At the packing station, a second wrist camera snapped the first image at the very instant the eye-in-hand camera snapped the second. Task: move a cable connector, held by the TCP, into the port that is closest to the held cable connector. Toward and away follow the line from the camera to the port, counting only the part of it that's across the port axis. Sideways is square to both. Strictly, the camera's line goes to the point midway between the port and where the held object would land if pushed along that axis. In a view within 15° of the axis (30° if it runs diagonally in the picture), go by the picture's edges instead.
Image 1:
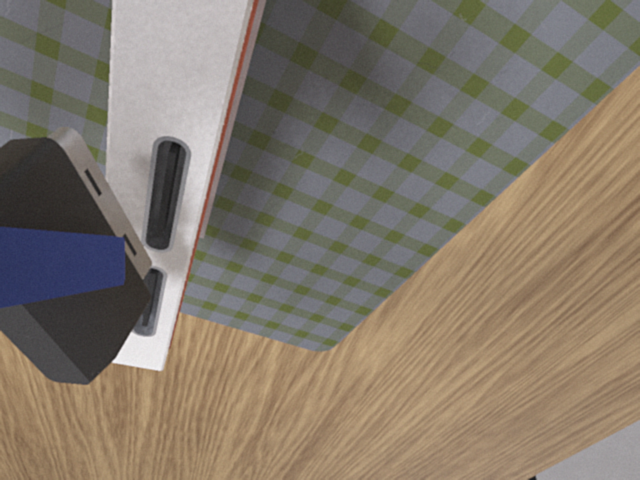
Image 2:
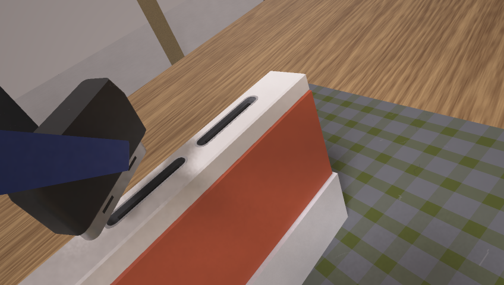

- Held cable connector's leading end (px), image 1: [109, 204]
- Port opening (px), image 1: [164, 201]
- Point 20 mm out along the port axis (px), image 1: [137, 275]
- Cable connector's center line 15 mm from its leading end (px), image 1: [60, 264]
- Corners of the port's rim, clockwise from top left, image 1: [158, 137], [188, 146], [168, 251], [144, 245]
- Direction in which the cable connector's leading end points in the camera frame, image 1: [0.19, -0.67, 0.72]
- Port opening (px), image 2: [148, 189]
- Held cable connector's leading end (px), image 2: [118, 188]
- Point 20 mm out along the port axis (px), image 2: [112, 144]
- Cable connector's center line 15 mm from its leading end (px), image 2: [88, 153]
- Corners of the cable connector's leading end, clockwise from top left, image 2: [135, 148], [148, 148], [97, 241], [81, 239]
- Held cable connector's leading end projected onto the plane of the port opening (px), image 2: [140, 213]
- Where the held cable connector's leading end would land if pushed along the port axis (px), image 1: [128, 165]

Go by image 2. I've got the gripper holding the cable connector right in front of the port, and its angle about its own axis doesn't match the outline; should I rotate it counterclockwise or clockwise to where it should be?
Rotate it 30.4° clockwise.

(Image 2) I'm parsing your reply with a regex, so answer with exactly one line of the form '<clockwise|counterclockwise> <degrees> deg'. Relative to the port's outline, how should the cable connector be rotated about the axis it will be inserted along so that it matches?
clockwise 30.4 deg

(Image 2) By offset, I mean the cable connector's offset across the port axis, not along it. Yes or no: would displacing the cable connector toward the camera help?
No

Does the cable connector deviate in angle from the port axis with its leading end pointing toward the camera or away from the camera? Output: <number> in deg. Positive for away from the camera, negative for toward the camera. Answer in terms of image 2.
10.8

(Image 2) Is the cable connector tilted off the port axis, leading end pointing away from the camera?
Yes
